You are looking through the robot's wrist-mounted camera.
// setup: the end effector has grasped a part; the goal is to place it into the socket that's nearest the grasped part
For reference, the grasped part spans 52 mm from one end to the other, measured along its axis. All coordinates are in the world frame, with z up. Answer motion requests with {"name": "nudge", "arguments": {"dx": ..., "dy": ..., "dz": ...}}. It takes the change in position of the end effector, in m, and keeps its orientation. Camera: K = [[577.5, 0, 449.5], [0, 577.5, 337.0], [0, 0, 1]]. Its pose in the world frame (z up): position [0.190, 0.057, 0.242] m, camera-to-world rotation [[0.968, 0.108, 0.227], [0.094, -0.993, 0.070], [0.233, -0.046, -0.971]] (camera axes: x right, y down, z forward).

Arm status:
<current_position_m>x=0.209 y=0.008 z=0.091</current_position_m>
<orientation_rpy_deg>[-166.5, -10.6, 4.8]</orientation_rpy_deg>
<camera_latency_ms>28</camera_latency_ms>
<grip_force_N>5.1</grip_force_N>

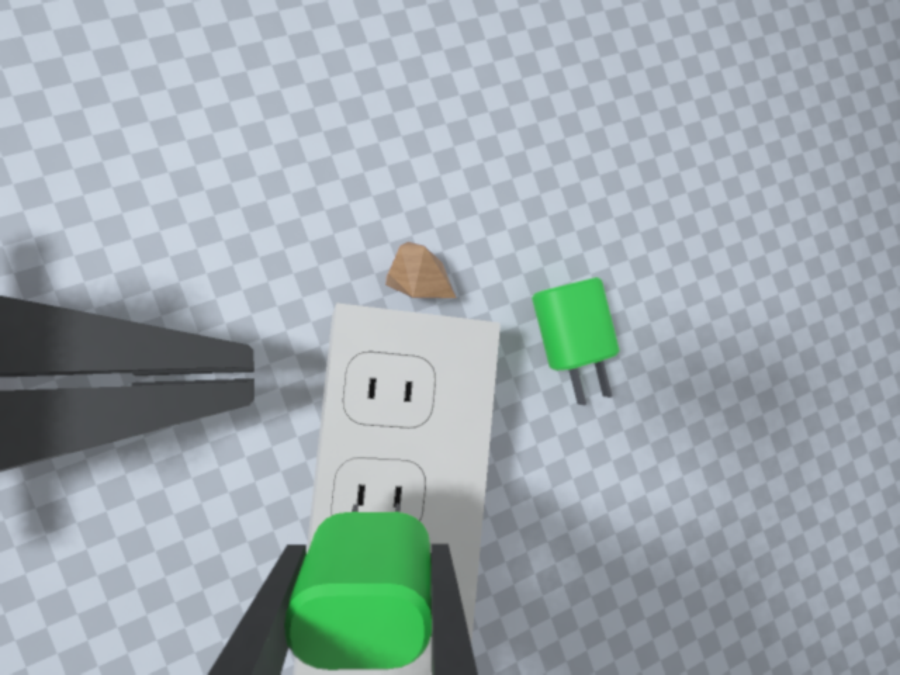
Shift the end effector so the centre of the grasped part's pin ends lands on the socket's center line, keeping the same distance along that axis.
{"name": "nudge", "arguments": {"dx": 0.004, "dy": 0.000, "dz": 0.000}}
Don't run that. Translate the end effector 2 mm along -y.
{"name": "nudge", "arguments": {"dx": 0.000, "dy": -0.002, "dz": 0.000}}
